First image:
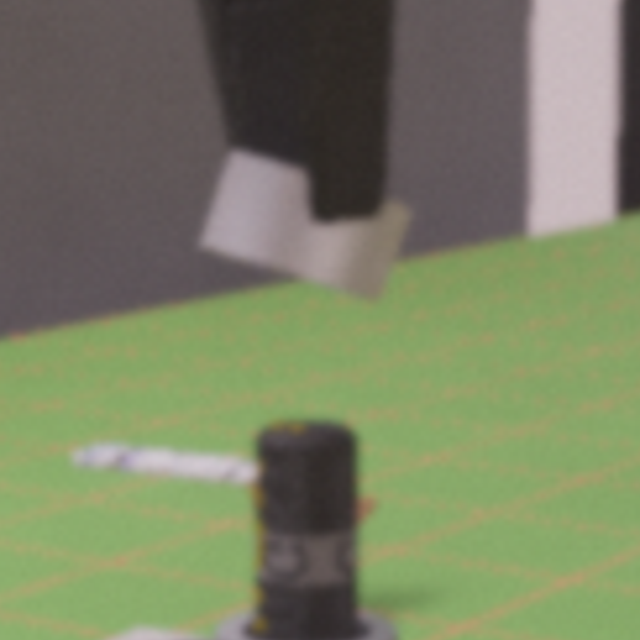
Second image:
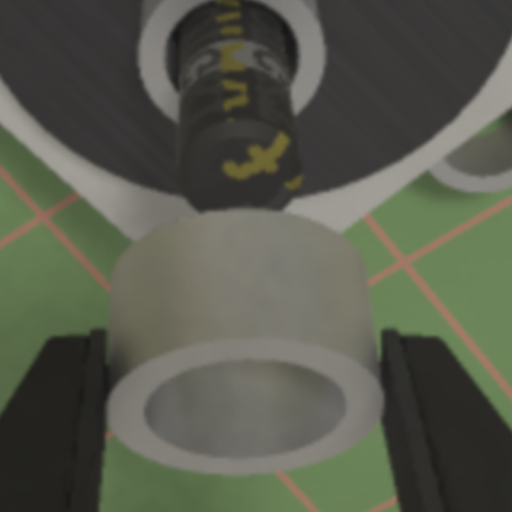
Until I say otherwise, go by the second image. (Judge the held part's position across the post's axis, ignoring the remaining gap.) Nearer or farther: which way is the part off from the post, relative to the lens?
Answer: Nearer
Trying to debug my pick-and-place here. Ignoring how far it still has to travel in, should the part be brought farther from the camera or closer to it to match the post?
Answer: Farther
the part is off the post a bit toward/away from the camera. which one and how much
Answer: toward, 2.5 mm
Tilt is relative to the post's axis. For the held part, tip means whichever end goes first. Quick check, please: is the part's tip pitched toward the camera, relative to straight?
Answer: Yes
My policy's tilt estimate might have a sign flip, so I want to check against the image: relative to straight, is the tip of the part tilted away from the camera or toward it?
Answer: The tip is tilted toward the camera.
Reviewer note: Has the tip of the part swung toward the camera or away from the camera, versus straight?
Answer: The tip has swung 20° toward the camera.
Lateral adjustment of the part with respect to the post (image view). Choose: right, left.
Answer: Right
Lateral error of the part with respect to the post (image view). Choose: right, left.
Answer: Left
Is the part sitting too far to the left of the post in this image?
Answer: Yes
